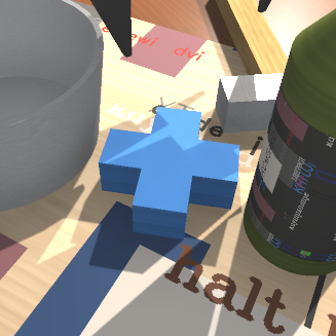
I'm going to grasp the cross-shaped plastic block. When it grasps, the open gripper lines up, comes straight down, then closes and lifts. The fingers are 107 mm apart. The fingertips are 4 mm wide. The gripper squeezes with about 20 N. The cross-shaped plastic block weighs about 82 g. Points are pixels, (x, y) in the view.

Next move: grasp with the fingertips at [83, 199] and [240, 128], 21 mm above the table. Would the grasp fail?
No.
